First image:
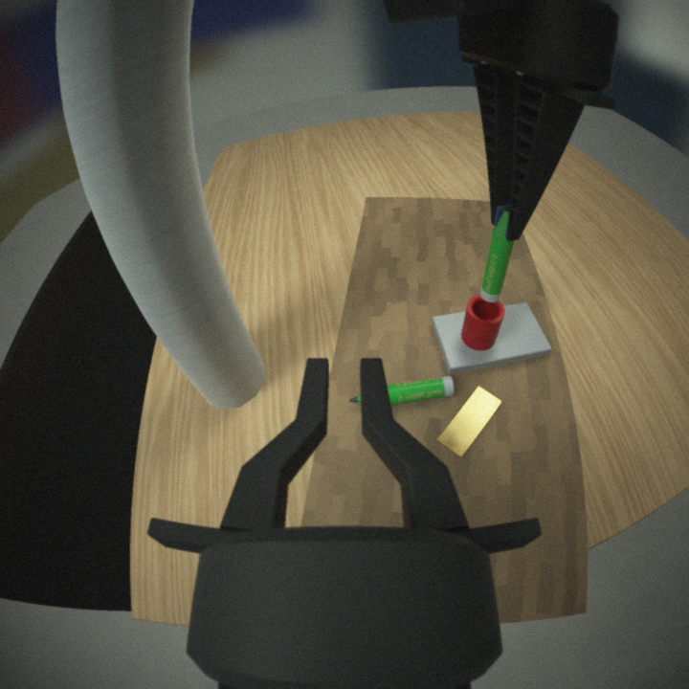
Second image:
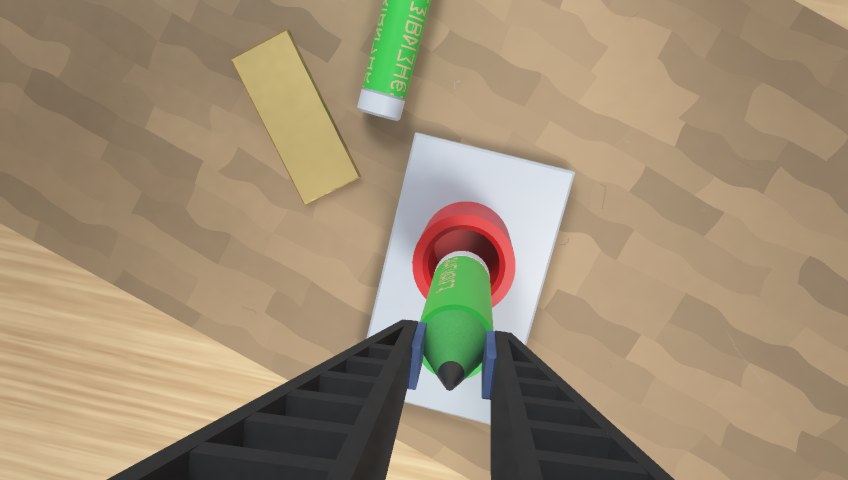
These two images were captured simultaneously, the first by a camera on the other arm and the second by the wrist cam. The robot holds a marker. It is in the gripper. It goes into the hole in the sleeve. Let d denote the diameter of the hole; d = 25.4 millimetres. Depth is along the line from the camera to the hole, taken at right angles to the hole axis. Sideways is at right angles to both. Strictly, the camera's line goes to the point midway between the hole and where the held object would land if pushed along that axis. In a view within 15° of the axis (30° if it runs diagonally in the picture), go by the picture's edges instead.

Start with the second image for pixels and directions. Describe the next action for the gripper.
It's lined up and straight, so guide it straight in.
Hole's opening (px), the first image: (486, 308)
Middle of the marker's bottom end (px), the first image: (489, 295)
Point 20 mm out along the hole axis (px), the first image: (490, 292)
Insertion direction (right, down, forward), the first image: [0.12, 0.60, 0.79]
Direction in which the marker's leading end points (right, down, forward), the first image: [0.12, 0.60, 0.79]
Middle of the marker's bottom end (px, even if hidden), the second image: (461, 277)
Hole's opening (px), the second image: (463, 265)
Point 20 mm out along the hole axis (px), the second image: (462, 278)
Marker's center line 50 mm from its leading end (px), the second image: (457, 321)
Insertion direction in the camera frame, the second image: [0.08, -0.17, 0.98]
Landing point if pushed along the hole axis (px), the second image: (463, 267)
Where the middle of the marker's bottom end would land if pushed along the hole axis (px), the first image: (486, 308)
